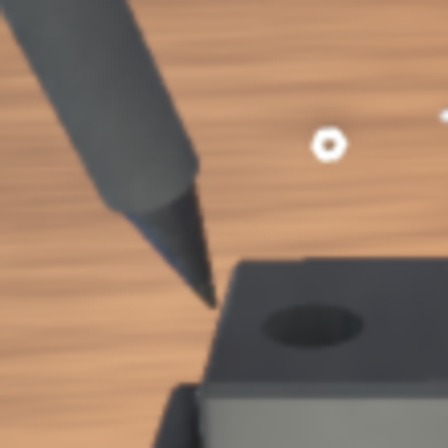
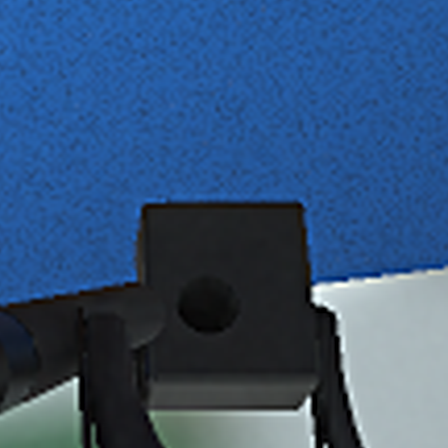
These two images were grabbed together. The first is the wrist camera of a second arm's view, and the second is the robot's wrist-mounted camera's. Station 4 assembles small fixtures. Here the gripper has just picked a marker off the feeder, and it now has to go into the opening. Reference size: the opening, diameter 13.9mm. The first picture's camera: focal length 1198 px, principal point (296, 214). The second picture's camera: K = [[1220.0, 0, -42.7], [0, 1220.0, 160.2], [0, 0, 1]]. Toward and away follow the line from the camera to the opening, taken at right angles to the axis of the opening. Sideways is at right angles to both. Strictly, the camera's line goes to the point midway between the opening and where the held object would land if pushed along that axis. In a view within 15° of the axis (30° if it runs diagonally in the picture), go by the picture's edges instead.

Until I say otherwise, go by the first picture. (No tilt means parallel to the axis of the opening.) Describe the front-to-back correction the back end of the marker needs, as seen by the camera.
Leaning away from the camera
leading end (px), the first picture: (213, 306)
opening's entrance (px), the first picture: (312, 325)
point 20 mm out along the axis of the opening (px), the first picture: (308, 185)
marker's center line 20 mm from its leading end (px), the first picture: (159, 197)
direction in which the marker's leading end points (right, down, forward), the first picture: [0.29, 0.72, 0.63]
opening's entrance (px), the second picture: (207, 304)
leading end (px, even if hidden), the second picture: (151, 307)
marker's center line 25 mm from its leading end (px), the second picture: (132, 314)
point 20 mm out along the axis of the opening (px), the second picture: (219, 273)
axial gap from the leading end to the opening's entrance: 4.0 mm
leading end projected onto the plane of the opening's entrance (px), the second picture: (149, 313)
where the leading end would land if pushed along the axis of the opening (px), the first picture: (215, 332)
